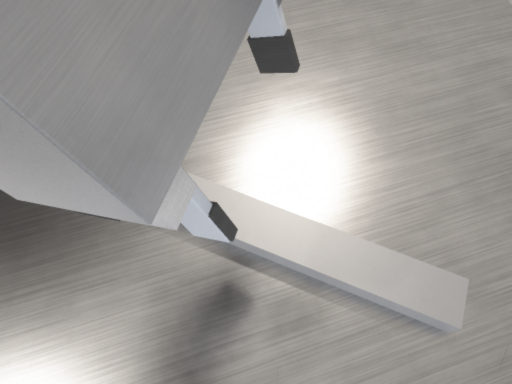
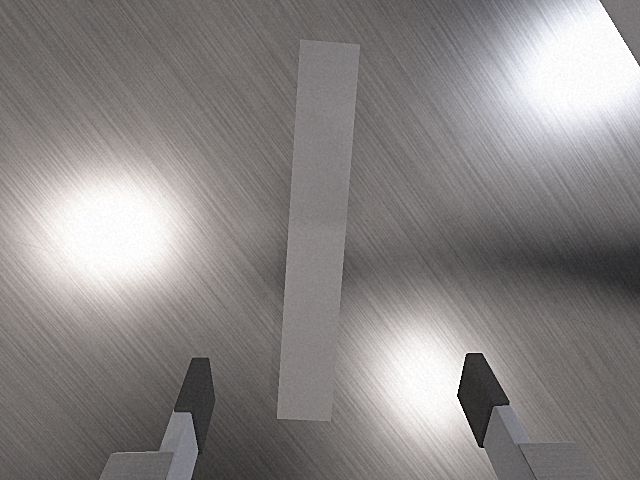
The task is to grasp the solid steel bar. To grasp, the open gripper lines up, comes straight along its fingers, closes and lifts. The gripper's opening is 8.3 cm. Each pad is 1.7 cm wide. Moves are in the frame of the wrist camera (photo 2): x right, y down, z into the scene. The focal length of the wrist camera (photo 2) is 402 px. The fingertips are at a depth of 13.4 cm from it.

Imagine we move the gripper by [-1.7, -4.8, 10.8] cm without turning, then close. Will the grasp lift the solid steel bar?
Yes

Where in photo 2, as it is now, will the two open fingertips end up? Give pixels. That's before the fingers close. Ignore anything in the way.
[233, 236] and [370, 235]

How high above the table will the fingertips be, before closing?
1.0 cm

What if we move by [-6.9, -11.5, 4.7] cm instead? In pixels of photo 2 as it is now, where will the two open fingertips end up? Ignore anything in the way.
[87, 85] and [273, 86]

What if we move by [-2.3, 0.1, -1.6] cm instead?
[118, 402] and [400, 396]

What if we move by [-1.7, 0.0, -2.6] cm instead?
[120, 413] and [431, 407]

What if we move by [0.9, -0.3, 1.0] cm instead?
[244, 360] and [474, 356]

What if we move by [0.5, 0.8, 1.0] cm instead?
[235, 392] and [465, 388]

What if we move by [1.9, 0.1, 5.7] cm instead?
[284, 339] and [458, 336]

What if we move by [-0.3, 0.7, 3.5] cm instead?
[226, 366] and [424, 363]

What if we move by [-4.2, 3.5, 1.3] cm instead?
[106, 463] and [334, 458]
